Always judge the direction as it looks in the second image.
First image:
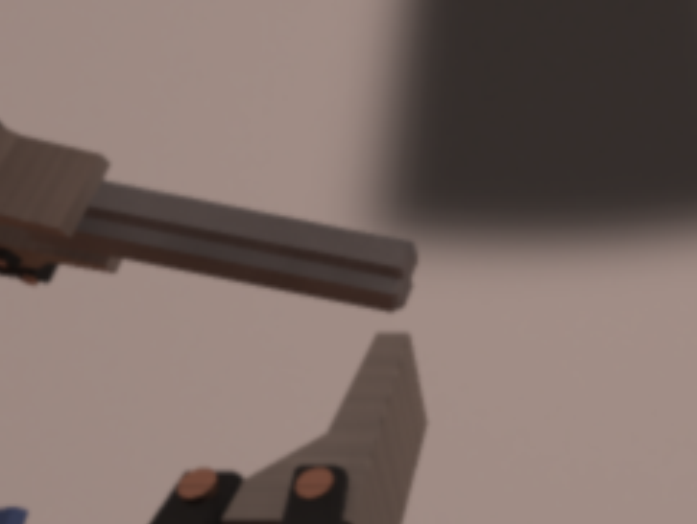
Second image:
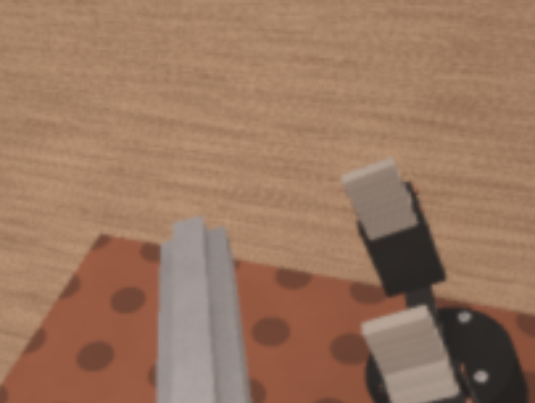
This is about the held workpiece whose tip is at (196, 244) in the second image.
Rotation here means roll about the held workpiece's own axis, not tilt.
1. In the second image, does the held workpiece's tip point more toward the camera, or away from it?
Away
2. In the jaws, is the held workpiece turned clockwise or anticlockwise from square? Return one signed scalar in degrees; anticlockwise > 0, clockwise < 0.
+17
